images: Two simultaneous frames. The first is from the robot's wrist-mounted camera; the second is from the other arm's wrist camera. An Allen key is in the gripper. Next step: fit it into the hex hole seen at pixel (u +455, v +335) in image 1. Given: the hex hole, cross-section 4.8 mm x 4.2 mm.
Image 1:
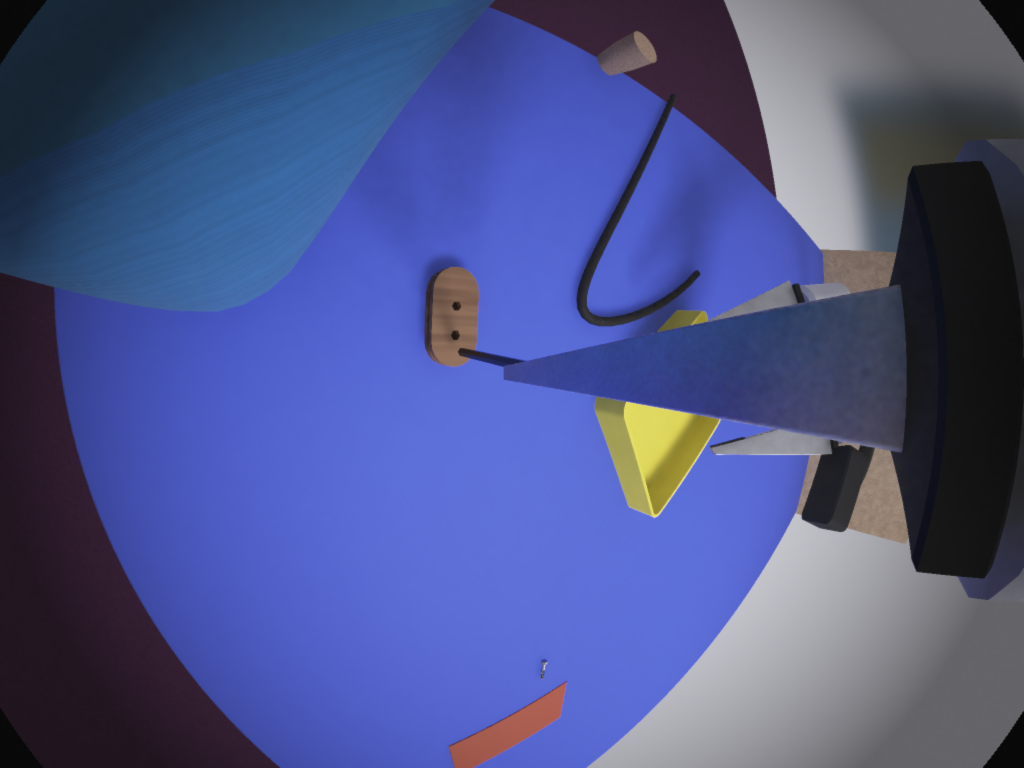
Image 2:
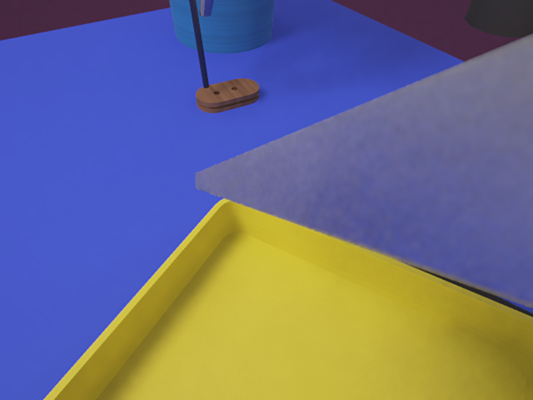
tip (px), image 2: [206, 87]
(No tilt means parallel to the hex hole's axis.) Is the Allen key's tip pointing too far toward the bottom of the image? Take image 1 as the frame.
No
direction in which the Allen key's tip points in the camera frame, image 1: [-0.50, -0.17, 0.85]
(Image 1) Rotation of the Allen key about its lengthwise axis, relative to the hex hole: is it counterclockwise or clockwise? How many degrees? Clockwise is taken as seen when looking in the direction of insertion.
Unclear from this view: probably between 19 degrees clockwise and 11 degrees counterclockwise. I'd look again from closer, or from another side.
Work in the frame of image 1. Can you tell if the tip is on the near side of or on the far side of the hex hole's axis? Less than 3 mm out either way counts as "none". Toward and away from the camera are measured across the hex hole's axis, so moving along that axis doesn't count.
none
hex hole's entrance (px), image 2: [216, 92]
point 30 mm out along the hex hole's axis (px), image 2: [213, 50]
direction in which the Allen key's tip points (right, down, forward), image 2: [0.04, 0.76, 0.65]
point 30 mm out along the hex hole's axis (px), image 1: [492, 337]
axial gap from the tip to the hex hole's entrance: 6.1 mm
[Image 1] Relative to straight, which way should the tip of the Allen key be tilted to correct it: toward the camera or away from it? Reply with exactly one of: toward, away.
toward
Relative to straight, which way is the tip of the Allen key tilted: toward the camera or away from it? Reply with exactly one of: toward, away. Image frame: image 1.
away
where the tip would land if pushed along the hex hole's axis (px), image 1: [455, 351]
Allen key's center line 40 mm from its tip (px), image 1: [505, 361]
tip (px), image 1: [461, 351]
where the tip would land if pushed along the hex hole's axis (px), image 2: [207, 95]
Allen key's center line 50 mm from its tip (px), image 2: [193, 5]
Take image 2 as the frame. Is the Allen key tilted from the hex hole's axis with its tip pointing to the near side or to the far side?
near side
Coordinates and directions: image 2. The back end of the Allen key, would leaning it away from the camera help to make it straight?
No
